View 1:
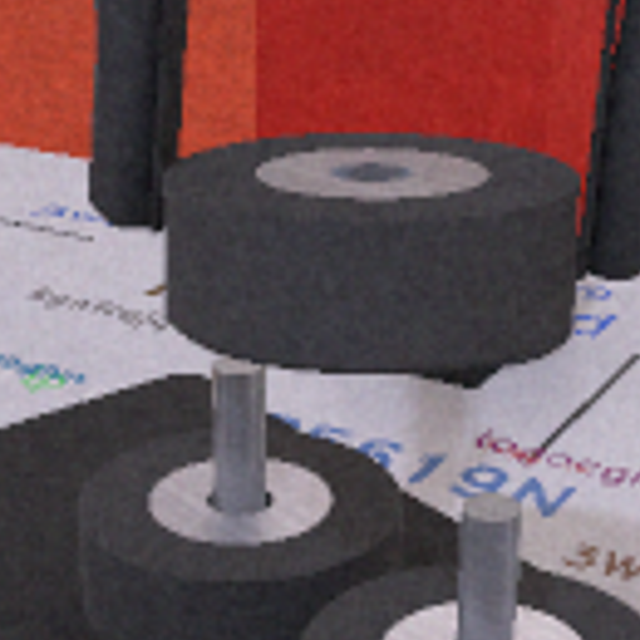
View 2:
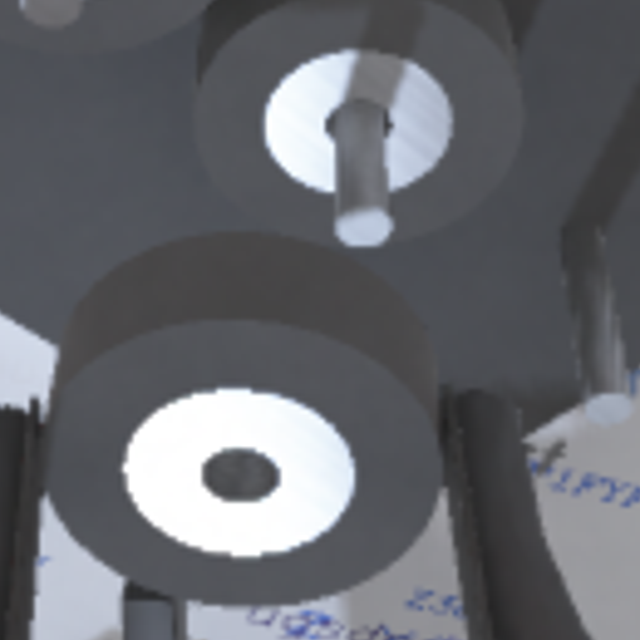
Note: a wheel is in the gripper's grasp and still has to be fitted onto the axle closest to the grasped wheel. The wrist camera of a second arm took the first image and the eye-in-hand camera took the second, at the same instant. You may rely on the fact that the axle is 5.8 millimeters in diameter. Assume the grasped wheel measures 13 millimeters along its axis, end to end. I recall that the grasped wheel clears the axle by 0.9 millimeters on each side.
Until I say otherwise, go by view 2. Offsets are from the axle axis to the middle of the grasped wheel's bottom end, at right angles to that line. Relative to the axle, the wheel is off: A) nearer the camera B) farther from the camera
B

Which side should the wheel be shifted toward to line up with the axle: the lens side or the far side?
the lens side

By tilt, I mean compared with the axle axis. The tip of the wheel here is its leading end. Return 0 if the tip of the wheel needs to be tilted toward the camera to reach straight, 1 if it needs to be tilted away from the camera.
0

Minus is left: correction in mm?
12.0 mm

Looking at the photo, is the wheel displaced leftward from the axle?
Yes

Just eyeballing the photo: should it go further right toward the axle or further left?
It should go further right.
